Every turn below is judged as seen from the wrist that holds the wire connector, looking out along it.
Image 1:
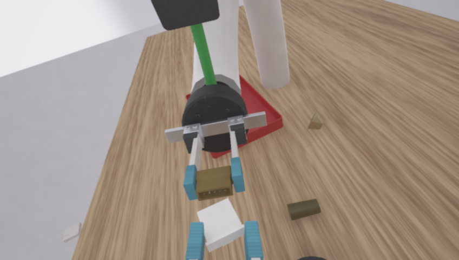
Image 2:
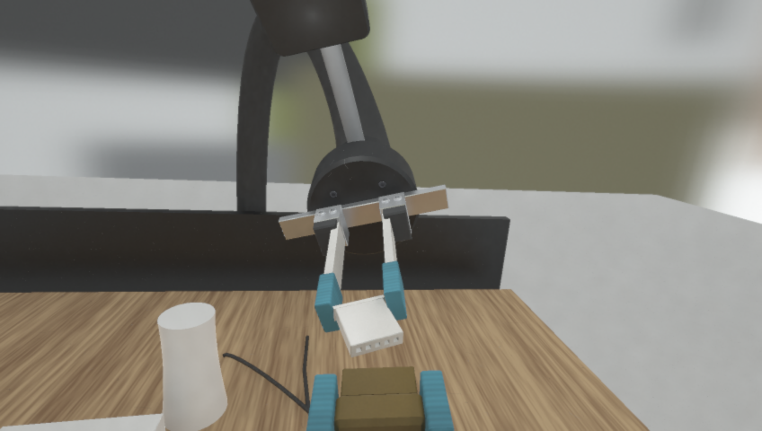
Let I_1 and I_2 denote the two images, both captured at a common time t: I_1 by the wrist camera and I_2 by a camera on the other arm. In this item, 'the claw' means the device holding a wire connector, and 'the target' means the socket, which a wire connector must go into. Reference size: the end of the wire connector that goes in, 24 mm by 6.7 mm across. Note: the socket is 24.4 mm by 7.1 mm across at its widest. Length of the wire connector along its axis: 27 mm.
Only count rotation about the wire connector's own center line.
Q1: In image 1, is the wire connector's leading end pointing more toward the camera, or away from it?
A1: away
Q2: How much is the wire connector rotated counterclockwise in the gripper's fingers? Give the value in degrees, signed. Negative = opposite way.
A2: 13
